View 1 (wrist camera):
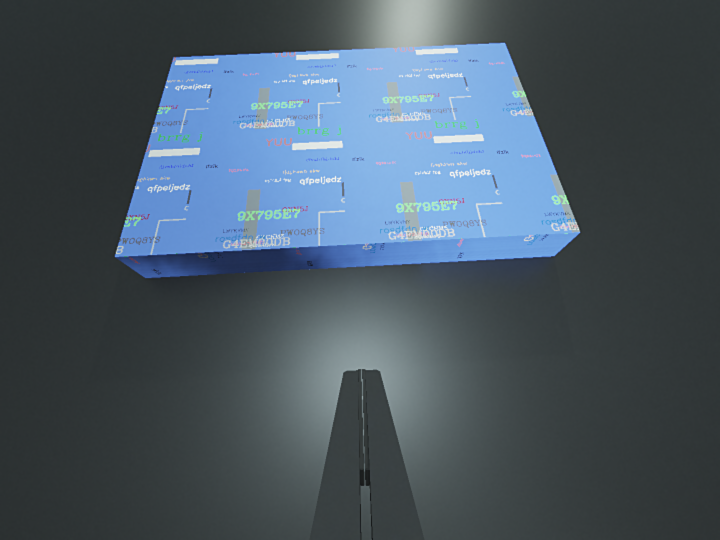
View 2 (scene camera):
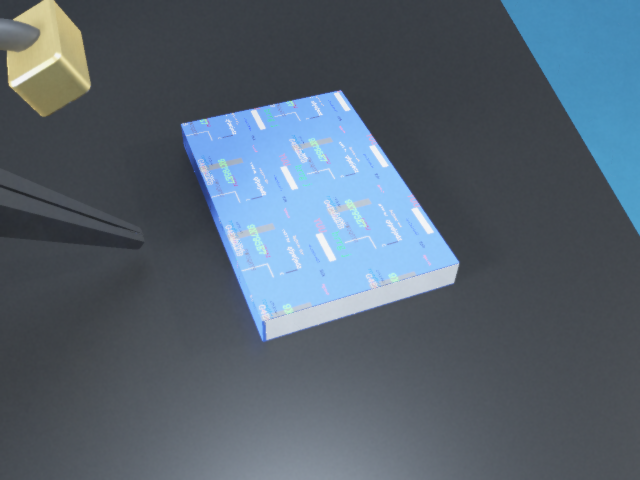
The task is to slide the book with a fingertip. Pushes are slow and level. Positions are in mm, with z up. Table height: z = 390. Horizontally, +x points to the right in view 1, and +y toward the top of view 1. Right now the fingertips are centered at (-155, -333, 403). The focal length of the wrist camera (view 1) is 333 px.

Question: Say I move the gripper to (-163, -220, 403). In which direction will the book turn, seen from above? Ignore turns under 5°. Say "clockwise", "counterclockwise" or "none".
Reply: none

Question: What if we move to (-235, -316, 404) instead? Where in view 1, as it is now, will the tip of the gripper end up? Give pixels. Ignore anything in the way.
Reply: (144, 327)
